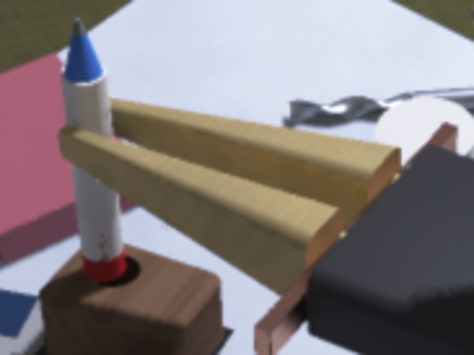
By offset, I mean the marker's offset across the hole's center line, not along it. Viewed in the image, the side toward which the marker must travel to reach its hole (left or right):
Right
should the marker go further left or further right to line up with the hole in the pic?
further right
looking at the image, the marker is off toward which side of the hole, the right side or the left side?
the left side
